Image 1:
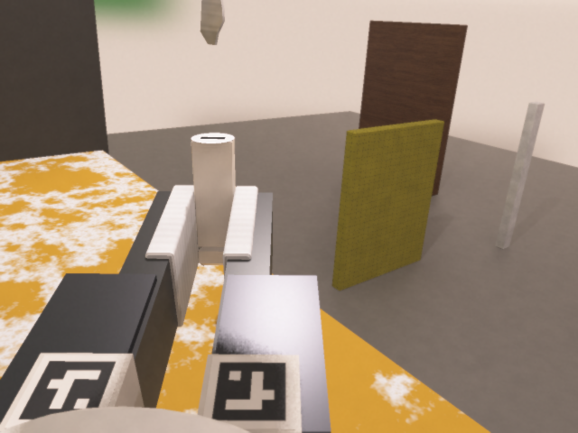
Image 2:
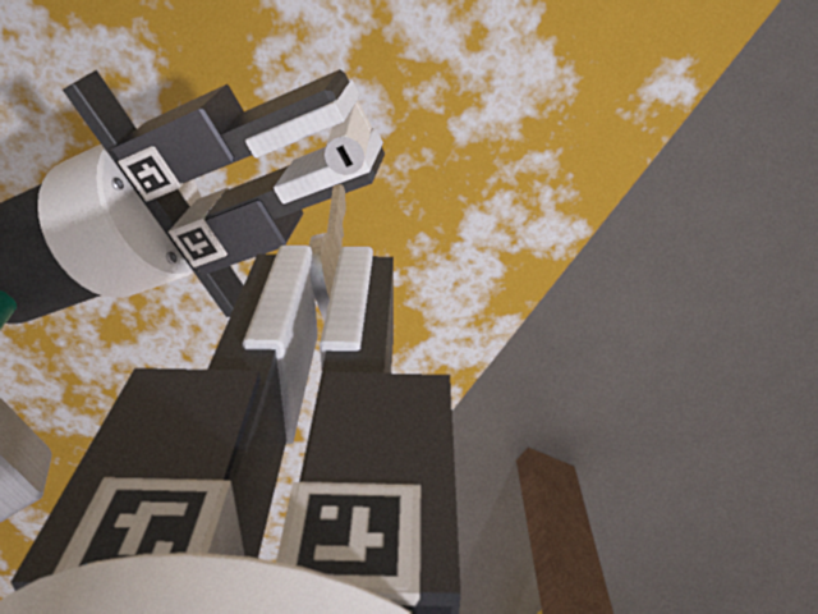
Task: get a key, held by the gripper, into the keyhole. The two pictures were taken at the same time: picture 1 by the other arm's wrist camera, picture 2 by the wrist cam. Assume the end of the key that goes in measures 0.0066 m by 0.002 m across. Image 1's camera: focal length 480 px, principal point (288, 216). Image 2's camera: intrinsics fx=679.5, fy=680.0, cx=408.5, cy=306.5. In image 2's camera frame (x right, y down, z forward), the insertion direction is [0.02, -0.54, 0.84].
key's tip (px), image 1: (212, 44)
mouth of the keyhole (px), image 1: (212, 138)
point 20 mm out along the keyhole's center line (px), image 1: (209, 67)
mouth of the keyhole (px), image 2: (344, 156)
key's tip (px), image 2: (340, 189)
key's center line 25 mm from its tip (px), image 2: (335, 237)
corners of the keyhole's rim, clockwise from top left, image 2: (335, 147), (343, 144), (353, 164), (346, 167)
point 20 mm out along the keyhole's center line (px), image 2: (337, 180)
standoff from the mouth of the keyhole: 26.0 mm
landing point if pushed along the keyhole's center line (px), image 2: (349, 157)
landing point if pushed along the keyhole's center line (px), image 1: (216, 137)
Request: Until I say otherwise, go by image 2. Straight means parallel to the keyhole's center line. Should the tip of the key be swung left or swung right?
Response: It should be swung right.
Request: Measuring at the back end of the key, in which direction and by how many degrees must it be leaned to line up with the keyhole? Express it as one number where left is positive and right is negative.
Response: +3.9°
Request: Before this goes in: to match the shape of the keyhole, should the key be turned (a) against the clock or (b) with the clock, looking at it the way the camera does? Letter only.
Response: a
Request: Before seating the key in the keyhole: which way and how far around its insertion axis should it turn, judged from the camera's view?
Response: counterclockwise 11.6°
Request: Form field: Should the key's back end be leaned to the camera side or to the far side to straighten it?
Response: The back end should be leaned 4.5° to the camera side.
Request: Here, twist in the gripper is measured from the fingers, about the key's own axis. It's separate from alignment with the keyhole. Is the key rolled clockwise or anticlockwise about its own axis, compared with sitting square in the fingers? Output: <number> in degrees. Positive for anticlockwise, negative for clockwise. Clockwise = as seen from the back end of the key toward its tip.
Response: 14.2
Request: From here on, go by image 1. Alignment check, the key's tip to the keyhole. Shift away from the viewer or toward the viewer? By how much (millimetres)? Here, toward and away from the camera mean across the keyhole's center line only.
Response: 1.1 mm toward
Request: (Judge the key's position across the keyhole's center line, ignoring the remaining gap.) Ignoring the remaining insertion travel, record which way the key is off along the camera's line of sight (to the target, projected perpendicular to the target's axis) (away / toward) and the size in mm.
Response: Away, 1.1 mm
